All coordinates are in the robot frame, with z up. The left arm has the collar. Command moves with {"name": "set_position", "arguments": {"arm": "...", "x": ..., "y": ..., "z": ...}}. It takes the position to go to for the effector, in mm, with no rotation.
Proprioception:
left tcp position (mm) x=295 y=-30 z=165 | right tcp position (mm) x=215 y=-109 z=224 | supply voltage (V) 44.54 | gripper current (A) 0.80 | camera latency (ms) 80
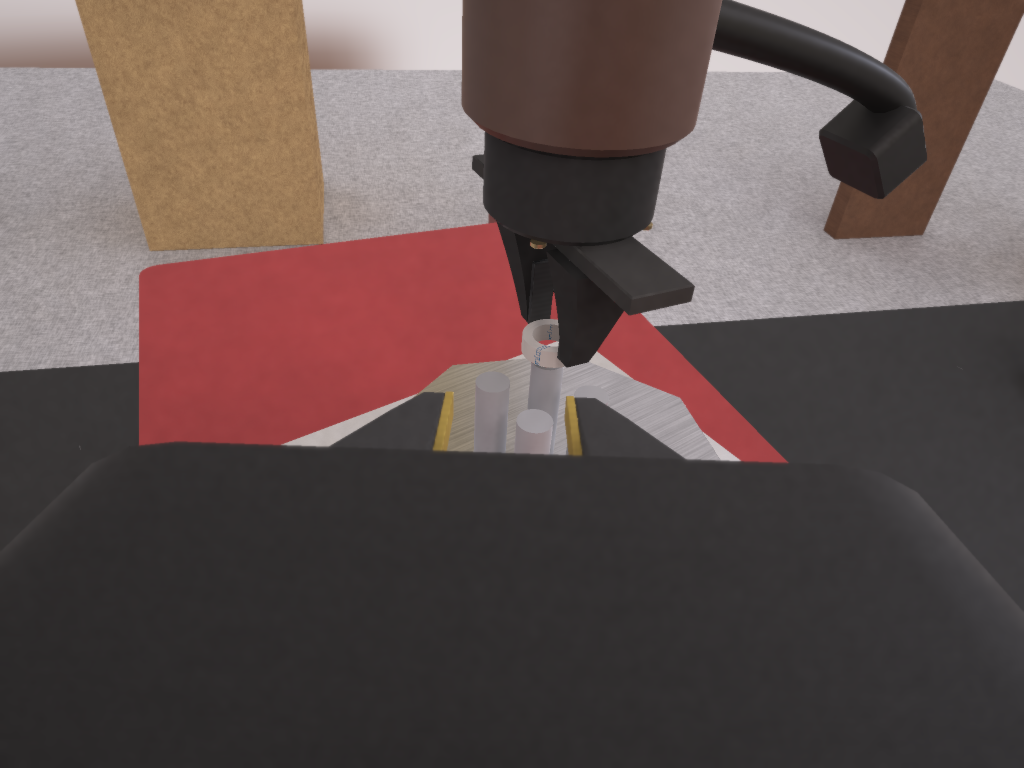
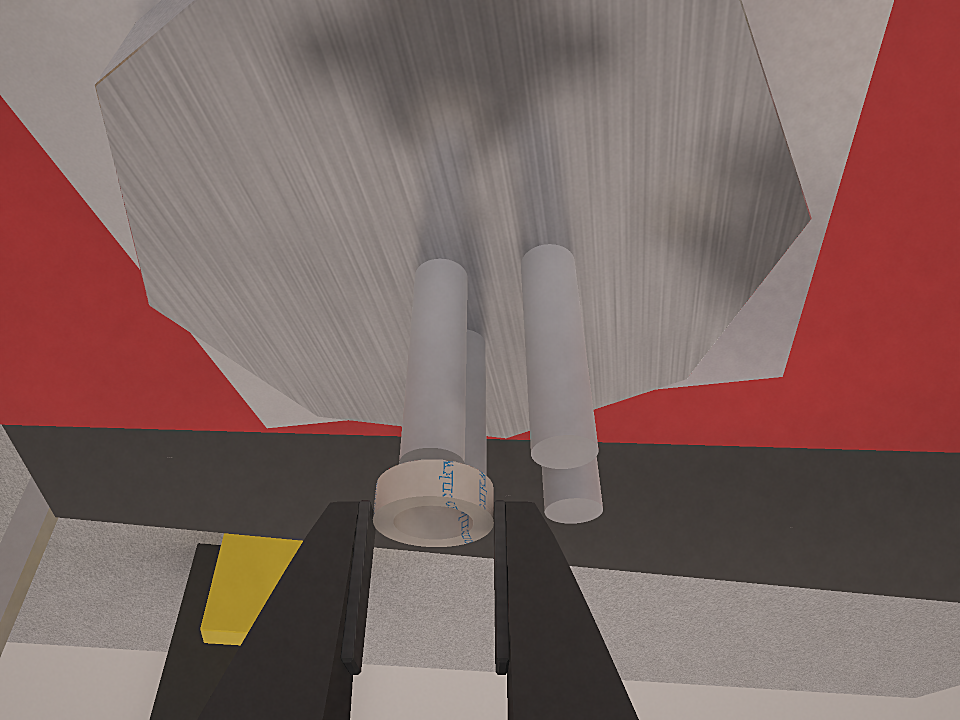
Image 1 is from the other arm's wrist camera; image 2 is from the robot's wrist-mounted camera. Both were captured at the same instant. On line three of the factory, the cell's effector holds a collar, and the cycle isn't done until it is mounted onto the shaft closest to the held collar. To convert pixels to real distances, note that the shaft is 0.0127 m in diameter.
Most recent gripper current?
0.80 A

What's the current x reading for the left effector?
295 mm
